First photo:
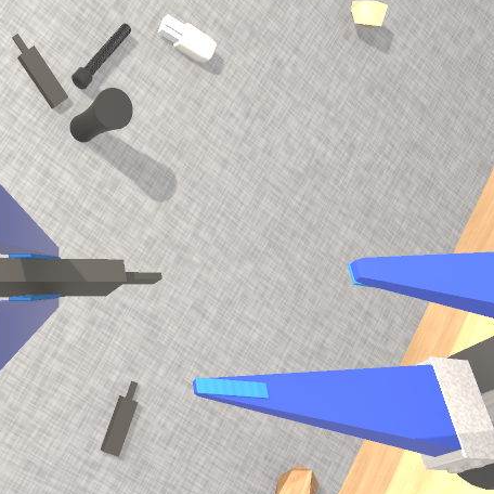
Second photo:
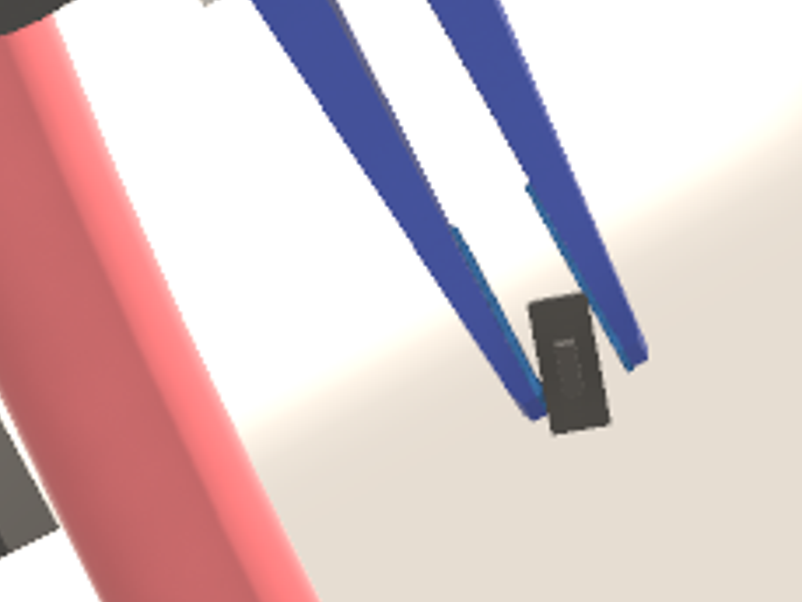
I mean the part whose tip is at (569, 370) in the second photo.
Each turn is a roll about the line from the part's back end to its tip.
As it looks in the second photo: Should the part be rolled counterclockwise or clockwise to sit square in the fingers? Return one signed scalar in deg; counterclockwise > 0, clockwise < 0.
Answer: 18
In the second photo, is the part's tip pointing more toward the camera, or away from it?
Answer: Toward
